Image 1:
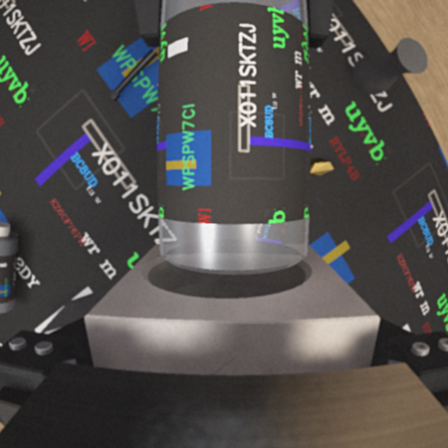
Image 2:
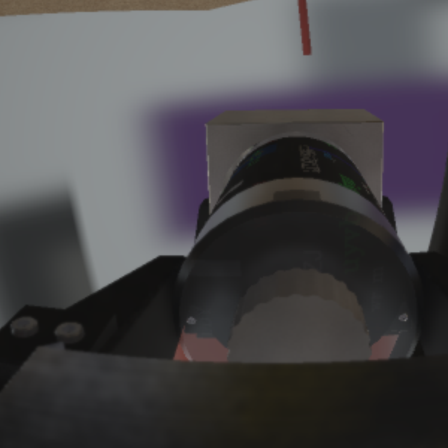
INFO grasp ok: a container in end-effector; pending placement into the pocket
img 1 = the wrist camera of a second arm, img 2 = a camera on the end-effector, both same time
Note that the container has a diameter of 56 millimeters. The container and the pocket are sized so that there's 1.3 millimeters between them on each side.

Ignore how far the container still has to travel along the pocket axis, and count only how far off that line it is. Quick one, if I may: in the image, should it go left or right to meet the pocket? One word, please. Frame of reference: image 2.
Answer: left

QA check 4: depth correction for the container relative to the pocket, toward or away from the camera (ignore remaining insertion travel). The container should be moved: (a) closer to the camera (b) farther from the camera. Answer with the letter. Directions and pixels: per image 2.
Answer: b

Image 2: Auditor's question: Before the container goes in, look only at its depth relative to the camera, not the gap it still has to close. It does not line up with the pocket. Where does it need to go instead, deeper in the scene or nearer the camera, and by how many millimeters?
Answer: Deeper in the scene, 6 mm
